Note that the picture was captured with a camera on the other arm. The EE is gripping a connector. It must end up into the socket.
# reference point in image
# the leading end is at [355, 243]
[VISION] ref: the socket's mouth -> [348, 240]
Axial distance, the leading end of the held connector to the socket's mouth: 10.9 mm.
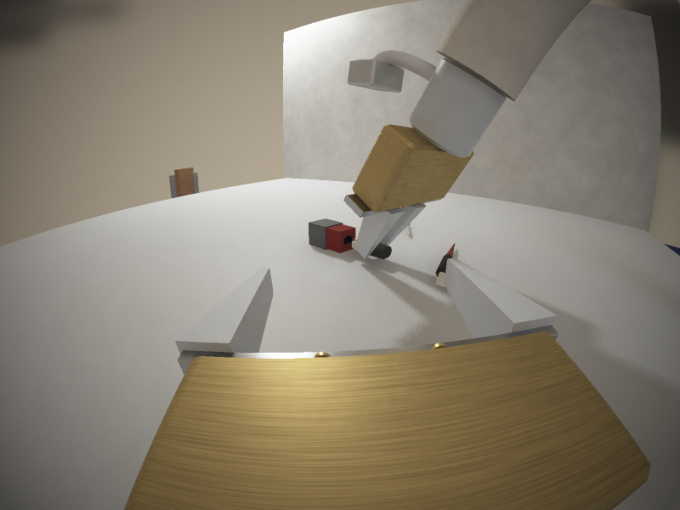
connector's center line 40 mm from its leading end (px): [385, 252]
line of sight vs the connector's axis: 50 degrees
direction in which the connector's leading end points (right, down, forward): [-0.70, -0.24, 0.68]
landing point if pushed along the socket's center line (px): [348, 240]

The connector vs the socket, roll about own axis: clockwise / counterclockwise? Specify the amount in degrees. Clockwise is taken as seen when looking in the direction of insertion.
Hard to tell from this view: probably between 5 degrees clockwise and 28 degrees counterclockwise. A closer look or another angle would help.
